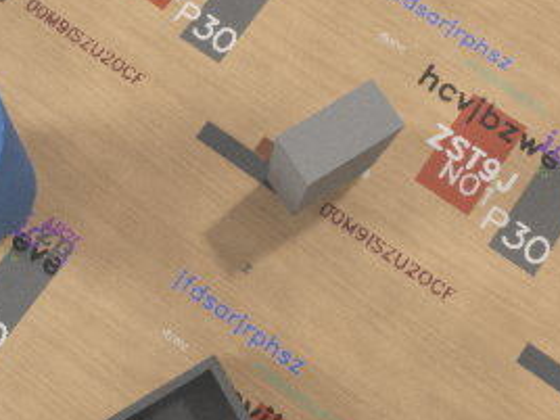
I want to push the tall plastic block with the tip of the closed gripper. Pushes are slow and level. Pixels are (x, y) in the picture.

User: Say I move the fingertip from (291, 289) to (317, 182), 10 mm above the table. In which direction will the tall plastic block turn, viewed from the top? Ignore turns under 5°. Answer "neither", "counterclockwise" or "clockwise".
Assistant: clockwise
